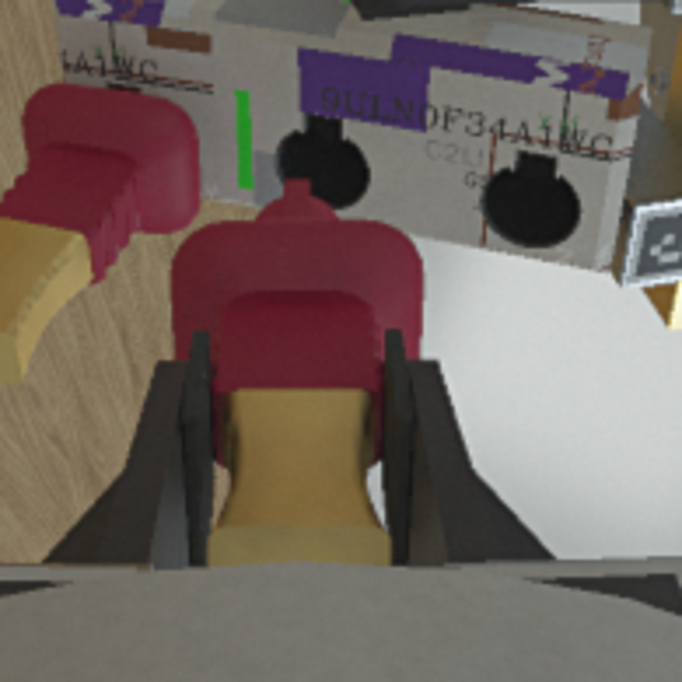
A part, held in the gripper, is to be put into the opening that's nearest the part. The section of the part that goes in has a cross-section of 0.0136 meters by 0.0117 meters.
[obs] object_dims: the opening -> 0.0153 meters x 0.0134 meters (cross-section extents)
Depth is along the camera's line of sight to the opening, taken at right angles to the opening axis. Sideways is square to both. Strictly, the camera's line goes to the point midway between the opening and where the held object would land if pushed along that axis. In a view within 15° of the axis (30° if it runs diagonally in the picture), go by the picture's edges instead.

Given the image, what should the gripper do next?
Tilt the part's tail end 11° left and 19° away from the camera, pivoting on its tip. Twist it 2° clockwise, as seen from its tail end. Shift the part 1.2 mm left and 7.8 mm away from the camera. Then guide it straight in.
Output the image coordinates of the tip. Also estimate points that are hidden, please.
(296, 235)
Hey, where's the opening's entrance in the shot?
(322, 169)
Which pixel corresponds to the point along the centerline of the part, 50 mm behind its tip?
(298, 457)
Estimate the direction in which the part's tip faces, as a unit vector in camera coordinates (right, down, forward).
[-0.01, -0.47, 0.88]
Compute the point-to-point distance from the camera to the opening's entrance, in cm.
18.4 cm
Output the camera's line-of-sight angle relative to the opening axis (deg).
37°
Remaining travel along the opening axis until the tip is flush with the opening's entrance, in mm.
24.7 mm
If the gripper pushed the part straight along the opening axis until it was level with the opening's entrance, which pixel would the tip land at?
(349, 134)
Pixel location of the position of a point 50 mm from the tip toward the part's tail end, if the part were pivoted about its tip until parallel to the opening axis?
(144, 528)
